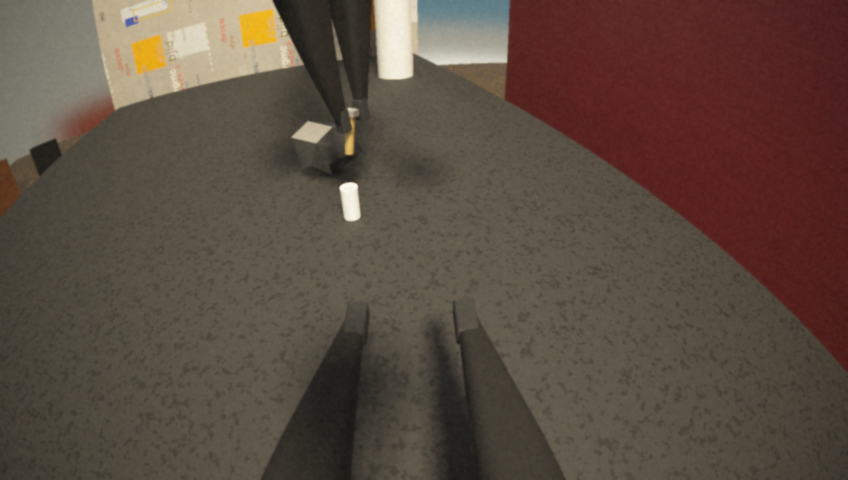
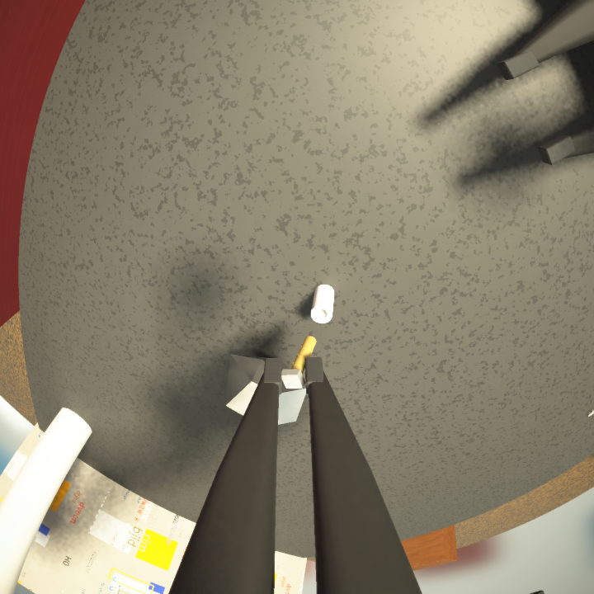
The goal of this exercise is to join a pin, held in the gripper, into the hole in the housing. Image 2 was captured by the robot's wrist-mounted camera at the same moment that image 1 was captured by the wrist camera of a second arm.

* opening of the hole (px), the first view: x=348, y=187
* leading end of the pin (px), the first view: x=349, y=153
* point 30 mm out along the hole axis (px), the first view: x=343, y=145
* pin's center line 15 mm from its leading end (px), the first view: x=350, y=130
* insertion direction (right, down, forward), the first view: [0.02, 0.82, 0.57]
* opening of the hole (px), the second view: x=321, y=314
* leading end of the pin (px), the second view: x=310, y=340
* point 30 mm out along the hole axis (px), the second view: x=316, y=351
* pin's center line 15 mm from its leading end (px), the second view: x=301, y=361
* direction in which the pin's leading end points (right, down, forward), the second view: [0.31, -0.49, 0.81]
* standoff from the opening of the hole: 23.3 mm
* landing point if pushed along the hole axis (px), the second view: x=315, y=313
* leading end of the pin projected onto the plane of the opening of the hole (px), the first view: x=352, y=185
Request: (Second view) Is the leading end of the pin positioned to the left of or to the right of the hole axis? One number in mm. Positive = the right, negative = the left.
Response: -3.4
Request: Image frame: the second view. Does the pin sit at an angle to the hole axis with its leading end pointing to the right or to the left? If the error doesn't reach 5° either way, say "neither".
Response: right
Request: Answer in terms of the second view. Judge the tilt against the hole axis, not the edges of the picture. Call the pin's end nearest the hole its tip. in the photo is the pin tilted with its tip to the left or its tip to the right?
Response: right
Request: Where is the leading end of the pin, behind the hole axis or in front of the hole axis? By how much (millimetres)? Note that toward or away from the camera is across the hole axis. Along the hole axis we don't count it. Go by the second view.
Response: 0.4 mm in front
